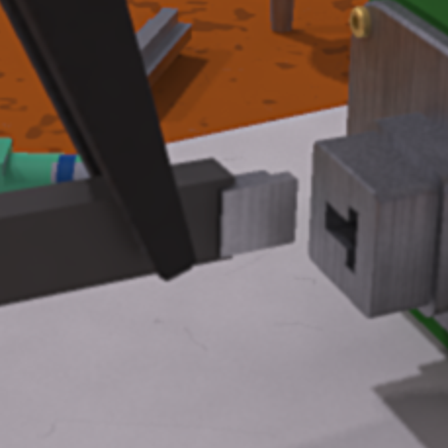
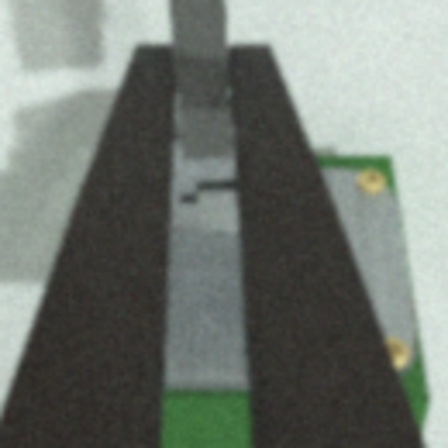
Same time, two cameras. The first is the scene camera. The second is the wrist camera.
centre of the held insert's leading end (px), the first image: [281, 196]
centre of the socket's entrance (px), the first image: [340, 229]
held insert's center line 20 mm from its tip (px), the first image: [171, 217]
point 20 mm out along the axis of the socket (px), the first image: [235, 250]
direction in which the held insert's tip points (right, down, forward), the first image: [0.83, -0.15, 0.53]
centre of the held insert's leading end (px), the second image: [210, 169]
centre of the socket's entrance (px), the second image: [211, 179]
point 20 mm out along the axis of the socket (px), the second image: [211, 103]
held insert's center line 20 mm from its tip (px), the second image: [204, 88]
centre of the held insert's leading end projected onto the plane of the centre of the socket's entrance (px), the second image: [210, 214]
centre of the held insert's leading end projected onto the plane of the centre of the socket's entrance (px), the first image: [343, 185]
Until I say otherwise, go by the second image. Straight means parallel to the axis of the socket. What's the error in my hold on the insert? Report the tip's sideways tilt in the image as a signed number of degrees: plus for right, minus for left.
2°
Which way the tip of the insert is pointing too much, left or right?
It points too much to the right.
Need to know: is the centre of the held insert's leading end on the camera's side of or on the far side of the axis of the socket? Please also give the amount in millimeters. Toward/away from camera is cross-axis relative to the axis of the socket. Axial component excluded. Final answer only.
8.7 mm to the camera's side
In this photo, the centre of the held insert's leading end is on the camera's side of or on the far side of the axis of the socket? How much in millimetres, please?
8.7 mm to the camera's side
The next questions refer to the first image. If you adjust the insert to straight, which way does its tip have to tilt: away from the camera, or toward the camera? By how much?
Toward the camera, 3 degrees
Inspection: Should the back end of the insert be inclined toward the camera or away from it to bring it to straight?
The back end should be inclined 3° away from the camera.
